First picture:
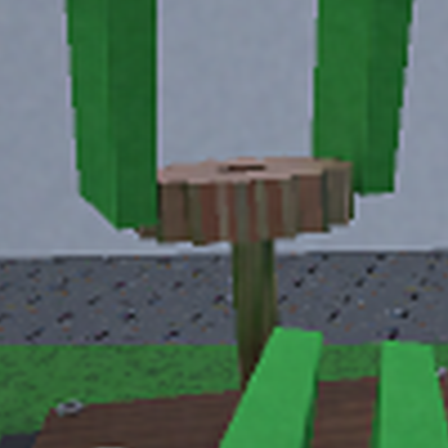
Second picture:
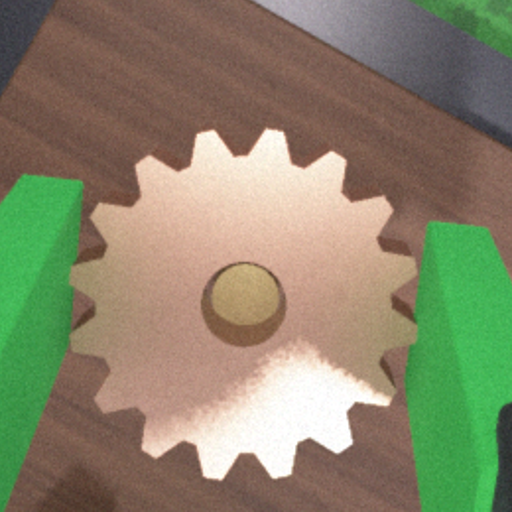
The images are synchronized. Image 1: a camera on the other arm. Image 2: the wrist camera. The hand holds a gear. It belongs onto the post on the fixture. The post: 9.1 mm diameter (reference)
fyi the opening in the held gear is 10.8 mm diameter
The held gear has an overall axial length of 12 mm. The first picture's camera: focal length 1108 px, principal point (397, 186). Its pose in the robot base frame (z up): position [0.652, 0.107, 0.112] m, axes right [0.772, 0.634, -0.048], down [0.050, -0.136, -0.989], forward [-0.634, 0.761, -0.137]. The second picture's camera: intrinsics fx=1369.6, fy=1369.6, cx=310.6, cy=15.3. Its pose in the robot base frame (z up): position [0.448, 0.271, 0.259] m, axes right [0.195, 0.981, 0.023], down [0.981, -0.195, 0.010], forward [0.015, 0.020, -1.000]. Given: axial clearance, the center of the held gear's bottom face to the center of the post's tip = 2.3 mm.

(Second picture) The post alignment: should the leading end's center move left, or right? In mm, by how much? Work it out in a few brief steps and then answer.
Leading end at (246, 285), post at (245, 297)
Gap along the axis ≈ 2.3 mm
Pushed straight on, it lands at (246, 281)
Its miss has a component of 1.1 px right
Scale that way ≈ 7.36 px/mm
Offset = 1.1 / 7.36 = 0.1 mm
=> 0.1 mm left

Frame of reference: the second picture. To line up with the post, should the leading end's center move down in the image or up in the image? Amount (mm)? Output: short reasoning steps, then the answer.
Leading end at (246, 285), post at (245, 297)
Gap along the axis ≈ 2.3 mm
Pushed straight on, it lands at (246, 281)
Its miss has a component of 15.8 px up in the image
Scale that way ≈ 7.34 px/mm
Offset = 15.8 / 7.34 = 2.2 mm
=> 2.2 mm down
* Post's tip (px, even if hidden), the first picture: (251, 237)
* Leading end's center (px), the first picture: (246, 225)
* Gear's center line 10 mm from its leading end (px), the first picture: (242, 176)
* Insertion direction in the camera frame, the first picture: [0.05, 0.99, 0.14]
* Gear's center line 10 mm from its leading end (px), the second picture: (244, 301)
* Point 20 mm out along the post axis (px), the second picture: (241, 333)
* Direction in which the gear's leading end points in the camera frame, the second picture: [-0.02, -0.01, 1.00]
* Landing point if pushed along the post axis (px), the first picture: (246, 236)
